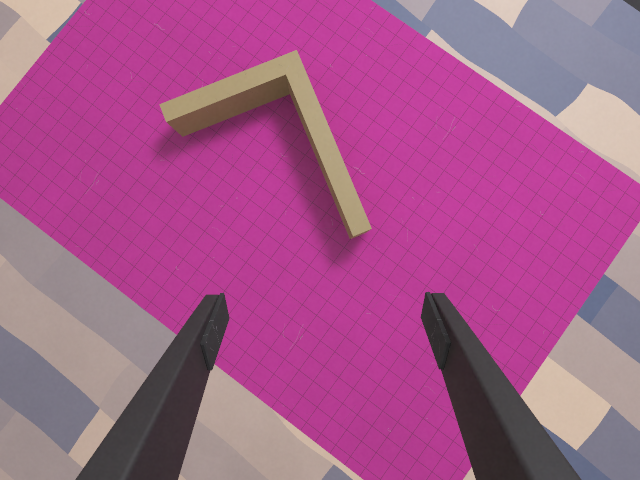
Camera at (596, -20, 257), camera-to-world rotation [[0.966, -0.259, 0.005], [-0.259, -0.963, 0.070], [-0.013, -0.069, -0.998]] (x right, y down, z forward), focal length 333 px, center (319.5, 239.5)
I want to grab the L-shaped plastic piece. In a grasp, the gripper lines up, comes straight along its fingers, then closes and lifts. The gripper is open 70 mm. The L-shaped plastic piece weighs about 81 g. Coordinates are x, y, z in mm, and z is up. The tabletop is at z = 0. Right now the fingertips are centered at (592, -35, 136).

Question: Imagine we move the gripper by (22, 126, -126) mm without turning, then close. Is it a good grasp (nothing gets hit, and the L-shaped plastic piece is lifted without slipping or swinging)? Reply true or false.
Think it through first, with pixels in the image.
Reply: Open fingertips: (263, 115) and (354, 114)
Their height above the table: 10 mm
Way in: clear.
The fingers overlap it by 26 mm from their tips.
Width at the pads: 24 mm
Once gripped, the pads press on it head-on.
Weight: about 81 g
Center of mass: (285, 128)
The pads can hold that.
Answer: true
